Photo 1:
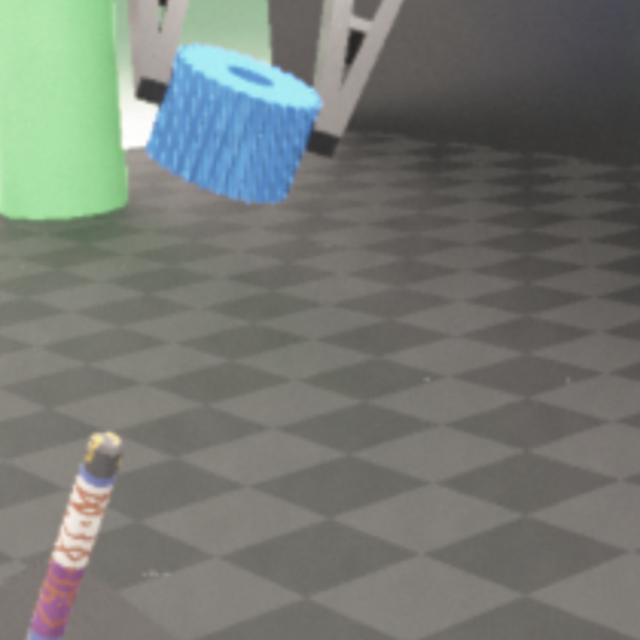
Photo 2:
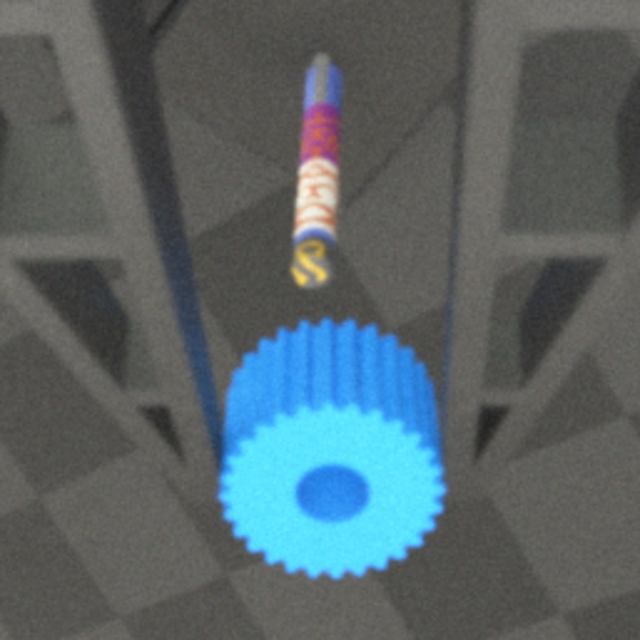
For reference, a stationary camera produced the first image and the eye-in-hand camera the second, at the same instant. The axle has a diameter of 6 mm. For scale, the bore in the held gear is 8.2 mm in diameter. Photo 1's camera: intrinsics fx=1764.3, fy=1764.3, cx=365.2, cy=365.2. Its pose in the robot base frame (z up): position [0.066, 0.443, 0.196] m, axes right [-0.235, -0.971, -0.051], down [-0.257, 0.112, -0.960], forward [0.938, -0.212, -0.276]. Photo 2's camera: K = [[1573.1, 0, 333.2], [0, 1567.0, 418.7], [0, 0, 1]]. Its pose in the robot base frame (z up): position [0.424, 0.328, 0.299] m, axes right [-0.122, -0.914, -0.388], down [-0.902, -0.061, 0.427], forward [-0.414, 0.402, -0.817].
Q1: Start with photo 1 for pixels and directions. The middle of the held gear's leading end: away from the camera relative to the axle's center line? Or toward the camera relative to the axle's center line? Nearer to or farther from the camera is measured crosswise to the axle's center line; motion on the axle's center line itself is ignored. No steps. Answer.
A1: away

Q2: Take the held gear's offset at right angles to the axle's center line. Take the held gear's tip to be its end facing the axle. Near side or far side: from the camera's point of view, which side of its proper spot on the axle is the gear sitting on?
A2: Far side

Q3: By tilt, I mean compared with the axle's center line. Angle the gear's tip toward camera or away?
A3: away
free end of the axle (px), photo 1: x=108, y=439
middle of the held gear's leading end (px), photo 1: x=216, y=170
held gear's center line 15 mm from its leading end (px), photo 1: x=247, y=85
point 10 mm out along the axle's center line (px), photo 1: x=124, y=391
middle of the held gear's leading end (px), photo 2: x=331, y=405
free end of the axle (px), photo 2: x=312, y=276
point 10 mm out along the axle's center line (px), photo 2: x=310, y=320
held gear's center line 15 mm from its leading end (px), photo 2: x=332, y=484
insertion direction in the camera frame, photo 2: [0.03, -0.69, 0.73]
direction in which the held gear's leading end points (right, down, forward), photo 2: [-0.01, -0.59, 0.81]
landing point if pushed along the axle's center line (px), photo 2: x=341, y=183
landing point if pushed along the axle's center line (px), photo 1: x=142, y=394

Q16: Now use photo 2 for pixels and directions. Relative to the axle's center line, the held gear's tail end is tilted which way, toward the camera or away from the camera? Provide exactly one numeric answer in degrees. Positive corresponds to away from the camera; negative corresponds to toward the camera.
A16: -7.6
